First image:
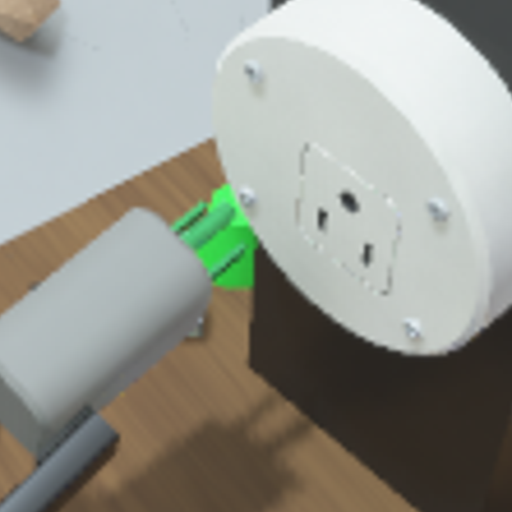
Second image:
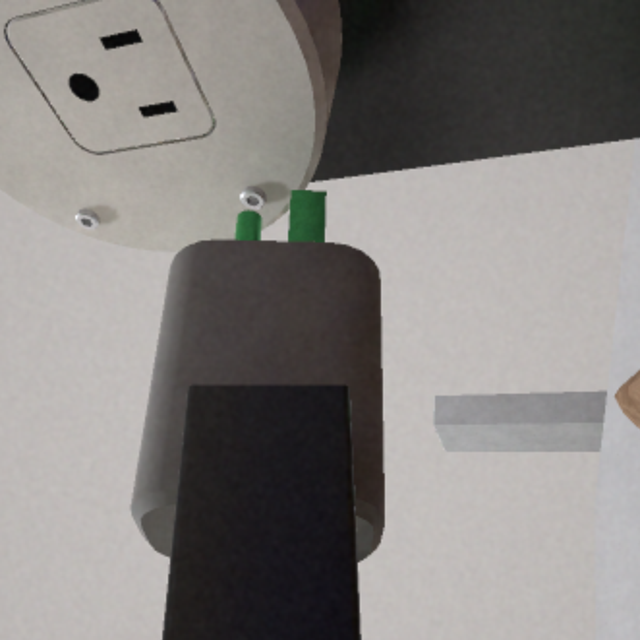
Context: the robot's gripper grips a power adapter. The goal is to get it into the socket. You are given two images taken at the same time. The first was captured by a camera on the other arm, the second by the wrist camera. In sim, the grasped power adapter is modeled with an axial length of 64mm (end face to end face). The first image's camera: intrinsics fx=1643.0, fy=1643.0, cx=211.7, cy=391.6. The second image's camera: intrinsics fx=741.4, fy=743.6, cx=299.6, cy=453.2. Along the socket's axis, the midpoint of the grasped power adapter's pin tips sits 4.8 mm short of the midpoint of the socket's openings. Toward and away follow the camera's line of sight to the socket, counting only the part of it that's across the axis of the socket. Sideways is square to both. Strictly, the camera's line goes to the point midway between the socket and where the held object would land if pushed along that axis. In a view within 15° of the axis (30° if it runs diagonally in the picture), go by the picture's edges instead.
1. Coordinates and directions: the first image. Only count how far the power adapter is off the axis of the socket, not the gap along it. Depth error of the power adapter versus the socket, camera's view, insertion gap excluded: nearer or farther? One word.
farther
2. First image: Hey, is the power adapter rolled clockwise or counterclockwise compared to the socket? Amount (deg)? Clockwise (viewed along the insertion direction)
clockwise, 17°
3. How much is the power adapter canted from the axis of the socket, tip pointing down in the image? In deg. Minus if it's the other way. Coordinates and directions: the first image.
-4
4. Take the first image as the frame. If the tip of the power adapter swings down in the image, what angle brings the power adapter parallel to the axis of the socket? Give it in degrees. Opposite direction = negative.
4
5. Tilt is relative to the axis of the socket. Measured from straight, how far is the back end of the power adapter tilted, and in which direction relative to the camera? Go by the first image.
6°, away from the camera
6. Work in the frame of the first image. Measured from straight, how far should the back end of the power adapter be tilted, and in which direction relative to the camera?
6°, toward the camera
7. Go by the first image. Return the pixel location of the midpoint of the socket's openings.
(346, 221)
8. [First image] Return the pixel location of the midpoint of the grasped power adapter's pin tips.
(226, 219)
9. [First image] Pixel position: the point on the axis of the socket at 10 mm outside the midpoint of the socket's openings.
(312, 247)
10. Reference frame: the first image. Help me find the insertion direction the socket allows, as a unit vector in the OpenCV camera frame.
[0.72, -0.56, 0.40]
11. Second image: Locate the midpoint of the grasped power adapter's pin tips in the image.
(281, 218)
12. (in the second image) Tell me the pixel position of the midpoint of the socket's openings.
(113, 81)
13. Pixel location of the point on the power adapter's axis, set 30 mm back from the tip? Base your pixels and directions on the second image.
(272, 348)
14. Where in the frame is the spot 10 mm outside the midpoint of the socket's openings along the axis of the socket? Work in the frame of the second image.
(96, 122)
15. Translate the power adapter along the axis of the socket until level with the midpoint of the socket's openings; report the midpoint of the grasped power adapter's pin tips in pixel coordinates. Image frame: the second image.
(285, 199)
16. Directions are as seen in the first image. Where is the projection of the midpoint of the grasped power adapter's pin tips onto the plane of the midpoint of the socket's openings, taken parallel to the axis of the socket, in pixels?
(242, 207)
